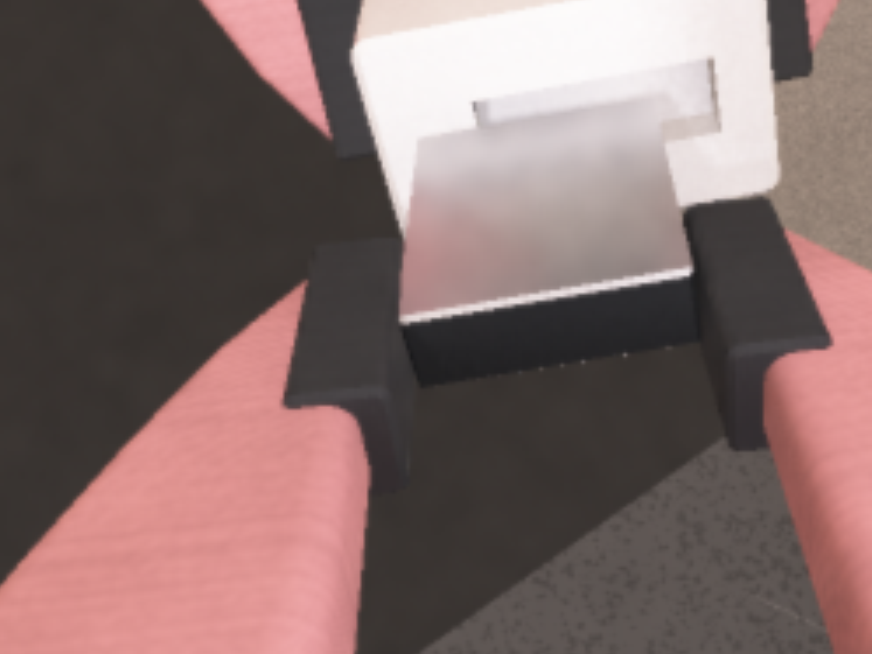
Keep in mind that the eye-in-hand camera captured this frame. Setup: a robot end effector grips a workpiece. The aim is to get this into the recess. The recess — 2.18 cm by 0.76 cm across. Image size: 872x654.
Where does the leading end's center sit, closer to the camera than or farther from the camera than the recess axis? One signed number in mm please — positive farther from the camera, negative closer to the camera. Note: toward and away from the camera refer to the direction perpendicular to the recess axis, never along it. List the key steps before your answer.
Leading end at [541, 148], recess at [598, 117]
Gap along the axis ≈ 2.0 mm
Pushed straight in, it lands at [540, 138]
Its miss has a component of 11.0 px farther from the camera
Scale that way ≈ 9.89 px/mm
Offset = 11.0 / 9.89 = 1.1 mm
So: +1.1

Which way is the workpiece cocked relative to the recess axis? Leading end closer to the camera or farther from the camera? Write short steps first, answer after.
Leading end at [541, 148]
20 mm back along its center line: [549, 281]
If it were straight, that would be at [556, 273]
The difference has a component of 7.2 px farther from the camera
At about 11.02 px/mm, that's 7.2 / 11.02 = 0.7 mm
Its back end leans asin(0.7 / 20) = 2° that way, so its leading end points closer to the camera
So: Closer

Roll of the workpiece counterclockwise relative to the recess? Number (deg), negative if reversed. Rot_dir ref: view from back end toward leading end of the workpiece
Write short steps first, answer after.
Across its leading end, its midline runs from [426, 168] to [657, 128]
Matched to the recess, that would run from [426, 167] to [657, 129]
So it's rolled about 1° counterclockwise
So: +1

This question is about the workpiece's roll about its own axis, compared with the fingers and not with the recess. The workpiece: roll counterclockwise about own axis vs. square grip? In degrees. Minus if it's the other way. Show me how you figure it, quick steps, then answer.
Across its leading end, its midline runs from [426, 168] to [657, 128]
Square in the fingers, that would run from [424, 159] to [658, 137]
So it's rolled about 5° counterclockwise
So: +5

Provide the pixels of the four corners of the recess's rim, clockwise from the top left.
[471, 101], [713, 57], [721, 132], [488, 175]

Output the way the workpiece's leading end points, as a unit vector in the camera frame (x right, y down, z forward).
[-0.06, -0.57, 0.82]

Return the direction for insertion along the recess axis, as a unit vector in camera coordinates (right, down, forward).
[-0.09, -0.54, 0.84]
